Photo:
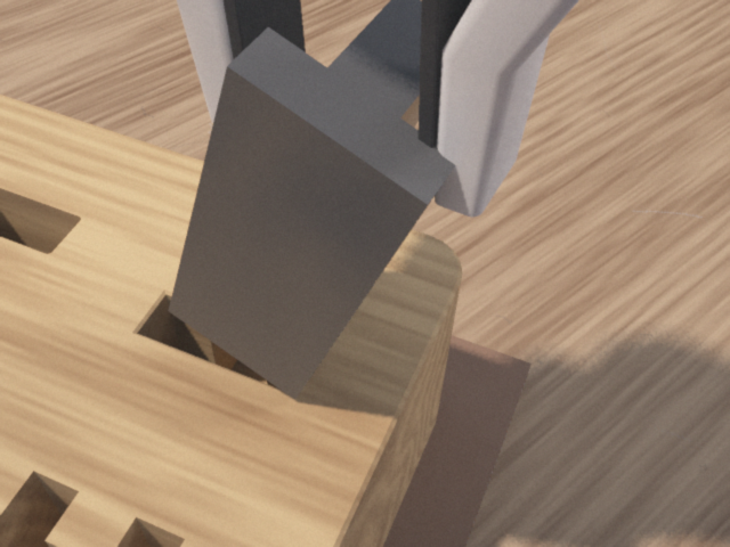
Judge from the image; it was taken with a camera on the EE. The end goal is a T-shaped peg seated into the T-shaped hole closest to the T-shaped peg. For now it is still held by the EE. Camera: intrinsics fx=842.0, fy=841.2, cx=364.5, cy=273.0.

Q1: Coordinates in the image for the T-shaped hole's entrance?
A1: (242, 300)
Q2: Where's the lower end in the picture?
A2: (273, 301)
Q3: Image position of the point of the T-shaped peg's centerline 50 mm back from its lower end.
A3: (353, 135)
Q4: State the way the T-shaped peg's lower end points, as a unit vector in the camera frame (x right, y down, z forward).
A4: [-0.30, 0.46, 0.84]
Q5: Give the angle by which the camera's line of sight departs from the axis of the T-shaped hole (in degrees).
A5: 38°
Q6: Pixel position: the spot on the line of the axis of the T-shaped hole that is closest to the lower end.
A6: (239, 282)
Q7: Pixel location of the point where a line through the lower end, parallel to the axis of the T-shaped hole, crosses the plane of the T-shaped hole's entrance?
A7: (275, 319)
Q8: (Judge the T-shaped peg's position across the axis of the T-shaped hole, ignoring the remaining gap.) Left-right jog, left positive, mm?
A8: 5.7 mm
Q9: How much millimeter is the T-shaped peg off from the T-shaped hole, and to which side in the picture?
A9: 5.7 mm to the right
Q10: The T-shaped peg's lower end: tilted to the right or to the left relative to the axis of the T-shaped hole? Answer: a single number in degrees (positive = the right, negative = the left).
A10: -14
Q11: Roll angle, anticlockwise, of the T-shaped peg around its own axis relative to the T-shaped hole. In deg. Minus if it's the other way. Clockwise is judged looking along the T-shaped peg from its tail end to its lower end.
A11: -6
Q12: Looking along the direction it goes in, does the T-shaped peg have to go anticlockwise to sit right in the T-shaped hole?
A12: Yes
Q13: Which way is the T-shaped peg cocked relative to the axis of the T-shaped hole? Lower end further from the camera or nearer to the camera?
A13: Further
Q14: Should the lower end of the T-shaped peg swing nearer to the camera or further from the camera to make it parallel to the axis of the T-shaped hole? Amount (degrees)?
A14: Nearer, 13°
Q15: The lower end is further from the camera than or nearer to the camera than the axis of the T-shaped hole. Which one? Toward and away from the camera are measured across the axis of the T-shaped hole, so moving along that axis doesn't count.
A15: Nearer
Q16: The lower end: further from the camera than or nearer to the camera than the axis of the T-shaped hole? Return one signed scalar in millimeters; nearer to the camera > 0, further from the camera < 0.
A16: 5.4
